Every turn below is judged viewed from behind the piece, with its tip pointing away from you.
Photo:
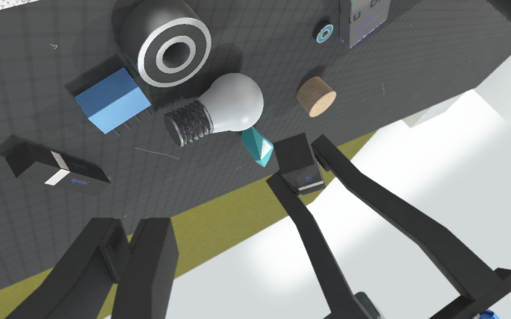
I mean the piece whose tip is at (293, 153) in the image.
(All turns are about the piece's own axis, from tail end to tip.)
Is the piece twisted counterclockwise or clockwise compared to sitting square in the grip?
counterclockwise
